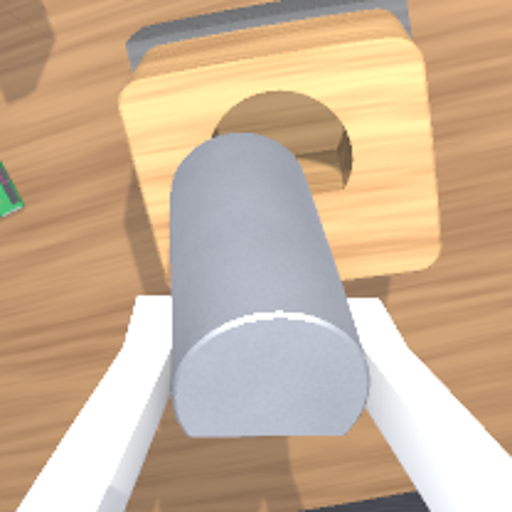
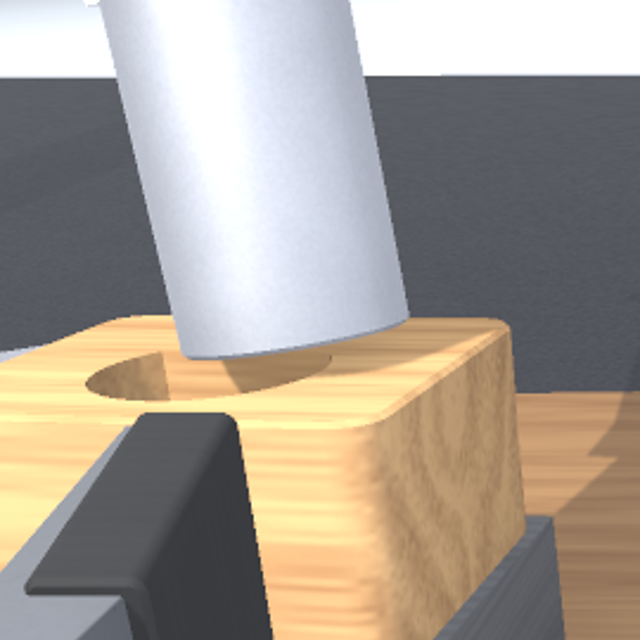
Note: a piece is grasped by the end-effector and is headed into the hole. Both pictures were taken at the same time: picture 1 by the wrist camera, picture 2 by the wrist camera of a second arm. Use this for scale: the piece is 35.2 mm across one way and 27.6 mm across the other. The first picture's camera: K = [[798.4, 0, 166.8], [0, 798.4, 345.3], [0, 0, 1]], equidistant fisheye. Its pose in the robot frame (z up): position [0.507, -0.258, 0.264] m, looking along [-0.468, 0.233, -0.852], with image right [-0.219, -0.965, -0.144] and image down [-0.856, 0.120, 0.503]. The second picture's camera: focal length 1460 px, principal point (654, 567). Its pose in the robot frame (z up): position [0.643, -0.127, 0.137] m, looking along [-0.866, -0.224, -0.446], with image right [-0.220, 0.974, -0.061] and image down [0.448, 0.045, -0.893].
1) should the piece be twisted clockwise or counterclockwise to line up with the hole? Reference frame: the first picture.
counterclockwise
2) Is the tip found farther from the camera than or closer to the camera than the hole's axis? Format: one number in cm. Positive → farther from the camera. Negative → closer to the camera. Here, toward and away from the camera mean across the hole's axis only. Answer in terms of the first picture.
0.9
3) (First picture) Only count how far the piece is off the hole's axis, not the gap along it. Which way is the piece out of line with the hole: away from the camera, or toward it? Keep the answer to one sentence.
It is out of line away from the camera.
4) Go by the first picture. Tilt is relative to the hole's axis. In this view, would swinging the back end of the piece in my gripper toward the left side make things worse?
No
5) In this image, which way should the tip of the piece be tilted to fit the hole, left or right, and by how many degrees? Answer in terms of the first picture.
Right, 7 degrees
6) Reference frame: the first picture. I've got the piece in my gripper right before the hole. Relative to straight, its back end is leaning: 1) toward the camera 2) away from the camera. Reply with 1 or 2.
2
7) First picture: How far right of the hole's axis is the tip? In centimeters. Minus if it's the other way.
-1.0
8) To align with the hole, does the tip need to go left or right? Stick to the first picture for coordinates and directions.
Right
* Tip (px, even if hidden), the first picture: (239, 195)
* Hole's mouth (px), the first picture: (280, 159)
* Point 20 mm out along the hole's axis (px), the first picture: (280, 191)
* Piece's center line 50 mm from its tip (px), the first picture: (257, 304)
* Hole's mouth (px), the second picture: (211, 369)
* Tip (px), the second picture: (297, 337)
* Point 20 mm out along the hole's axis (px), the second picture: (190, 238)
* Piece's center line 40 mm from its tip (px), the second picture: (241, 69)
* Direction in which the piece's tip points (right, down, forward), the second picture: [0.14, 0.95, 0.29]
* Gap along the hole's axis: 0.4 cm
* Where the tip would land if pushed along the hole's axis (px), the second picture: (300, 359)
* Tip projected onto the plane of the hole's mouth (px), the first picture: (239, 189)
